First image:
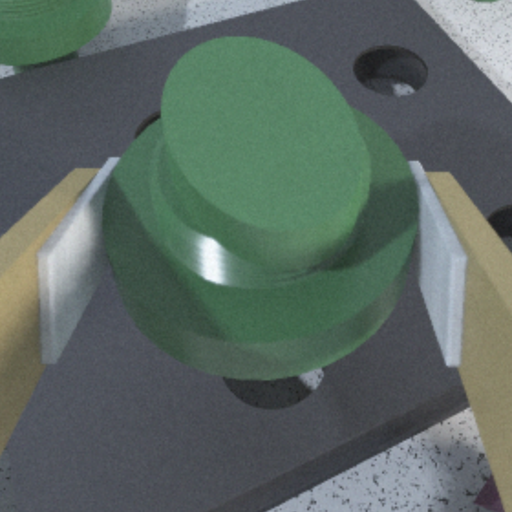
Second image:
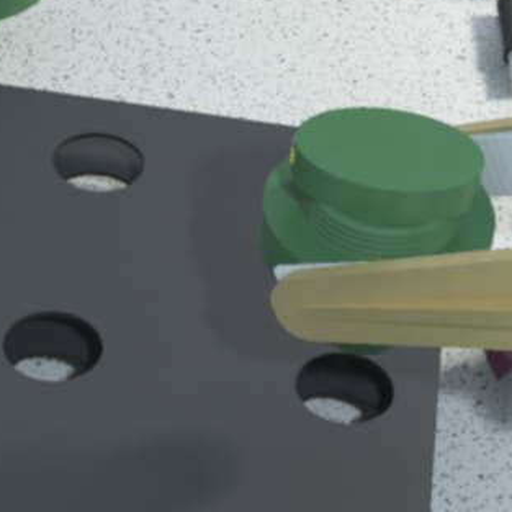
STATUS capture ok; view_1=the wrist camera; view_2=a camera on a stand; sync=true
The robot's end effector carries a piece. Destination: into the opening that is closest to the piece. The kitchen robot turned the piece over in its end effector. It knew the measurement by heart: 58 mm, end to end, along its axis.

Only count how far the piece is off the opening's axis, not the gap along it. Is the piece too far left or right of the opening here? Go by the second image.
right
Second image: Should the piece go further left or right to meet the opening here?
left
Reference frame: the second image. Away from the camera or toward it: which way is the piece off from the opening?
toward
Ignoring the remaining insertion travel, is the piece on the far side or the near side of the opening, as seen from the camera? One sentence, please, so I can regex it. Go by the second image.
It is on the near side.
